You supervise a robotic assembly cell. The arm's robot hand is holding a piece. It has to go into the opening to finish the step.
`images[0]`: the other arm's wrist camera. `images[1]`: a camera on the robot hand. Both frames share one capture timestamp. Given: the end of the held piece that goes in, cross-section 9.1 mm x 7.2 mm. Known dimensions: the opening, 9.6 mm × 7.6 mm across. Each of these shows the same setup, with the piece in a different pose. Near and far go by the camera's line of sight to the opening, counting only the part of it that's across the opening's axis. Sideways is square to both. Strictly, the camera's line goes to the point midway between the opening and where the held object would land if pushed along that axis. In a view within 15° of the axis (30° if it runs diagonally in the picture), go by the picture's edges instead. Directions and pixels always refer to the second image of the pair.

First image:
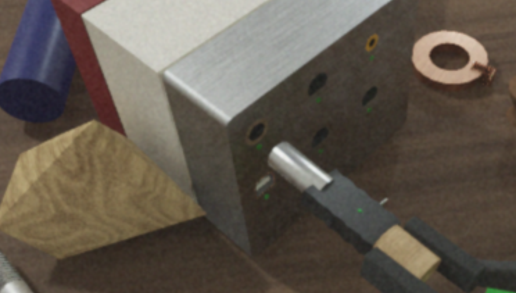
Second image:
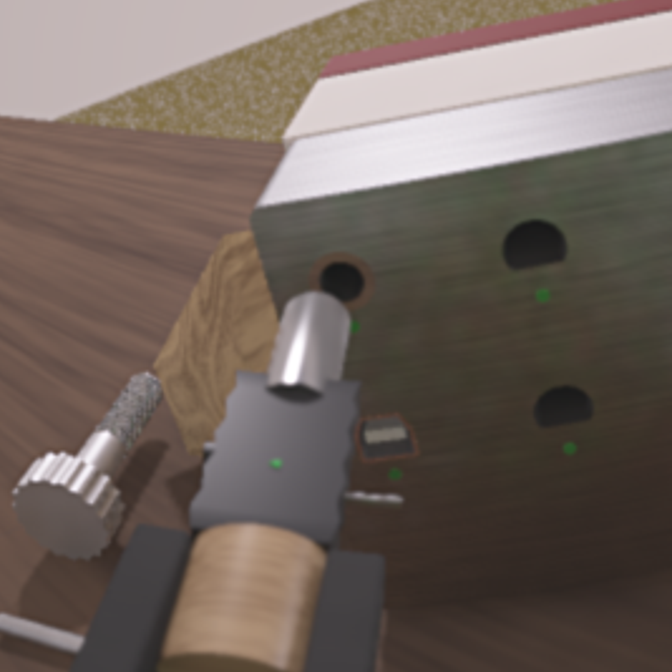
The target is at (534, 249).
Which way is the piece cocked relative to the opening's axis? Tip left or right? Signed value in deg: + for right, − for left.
-1
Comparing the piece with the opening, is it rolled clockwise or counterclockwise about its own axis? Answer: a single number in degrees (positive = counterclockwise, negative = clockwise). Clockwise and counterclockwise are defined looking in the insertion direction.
-15
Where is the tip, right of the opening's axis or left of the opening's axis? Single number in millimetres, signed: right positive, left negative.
-29.5
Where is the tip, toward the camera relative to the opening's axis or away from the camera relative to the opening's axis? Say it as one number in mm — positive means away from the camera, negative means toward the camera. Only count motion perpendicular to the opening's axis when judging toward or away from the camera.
8.4
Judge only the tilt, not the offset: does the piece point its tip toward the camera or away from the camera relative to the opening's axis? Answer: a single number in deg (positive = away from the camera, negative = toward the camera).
-4

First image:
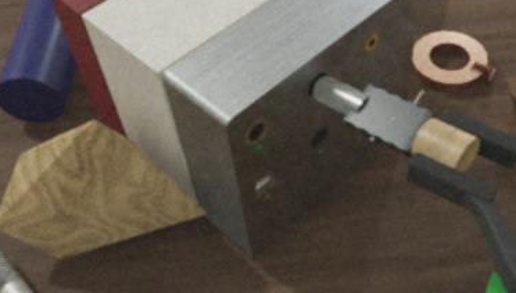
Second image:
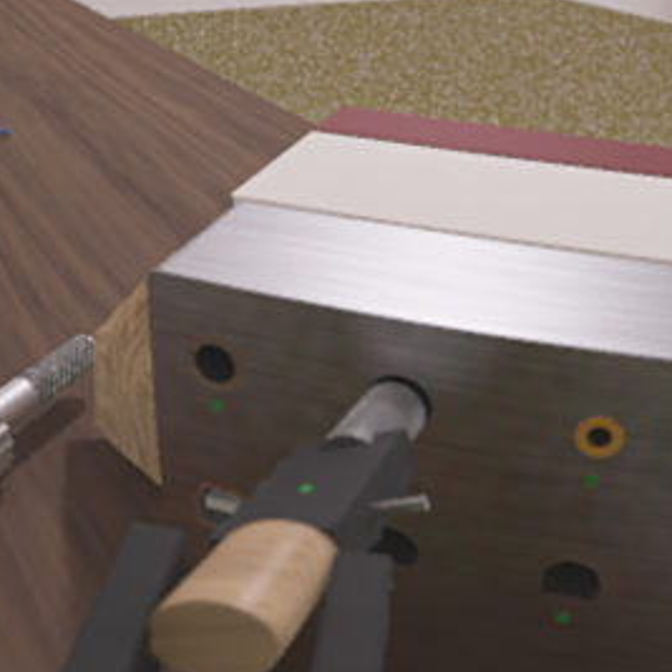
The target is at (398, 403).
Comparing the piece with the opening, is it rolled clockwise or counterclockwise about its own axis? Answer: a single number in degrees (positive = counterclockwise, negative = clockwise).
23
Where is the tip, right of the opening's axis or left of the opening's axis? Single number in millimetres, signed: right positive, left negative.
-0.1
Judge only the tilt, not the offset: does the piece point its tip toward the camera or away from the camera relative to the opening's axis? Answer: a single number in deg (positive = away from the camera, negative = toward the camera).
11

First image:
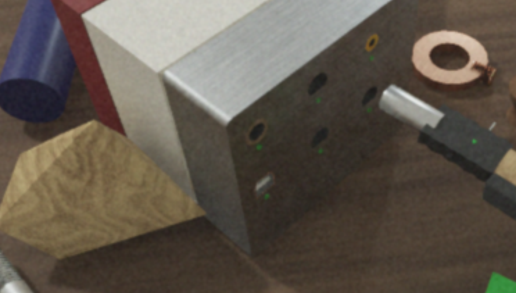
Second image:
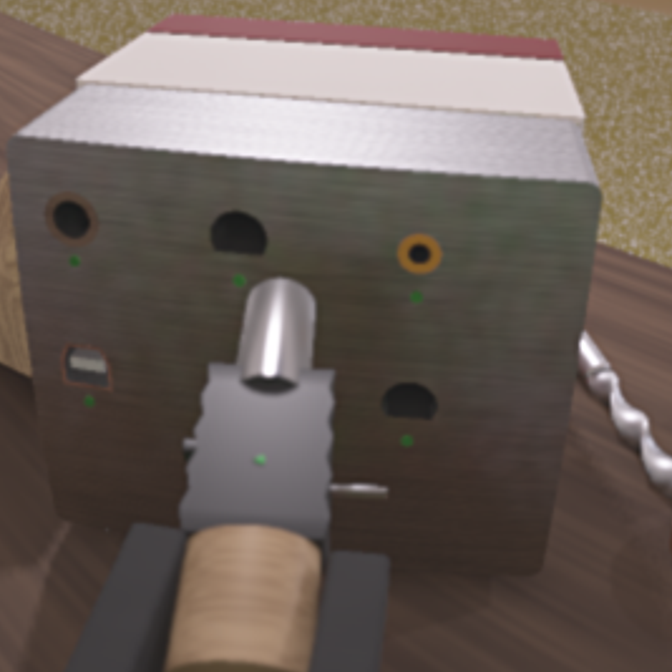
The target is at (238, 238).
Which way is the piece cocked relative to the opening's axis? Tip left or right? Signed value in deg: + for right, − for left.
-8
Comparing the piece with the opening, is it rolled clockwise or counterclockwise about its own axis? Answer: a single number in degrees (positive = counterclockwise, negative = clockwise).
-1
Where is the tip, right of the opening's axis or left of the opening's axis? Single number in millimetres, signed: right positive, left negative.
9.9
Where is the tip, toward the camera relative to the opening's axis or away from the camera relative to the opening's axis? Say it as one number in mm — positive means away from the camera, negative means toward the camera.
-5.0
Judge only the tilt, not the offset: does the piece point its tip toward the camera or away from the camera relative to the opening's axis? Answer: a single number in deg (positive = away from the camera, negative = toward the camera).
-3
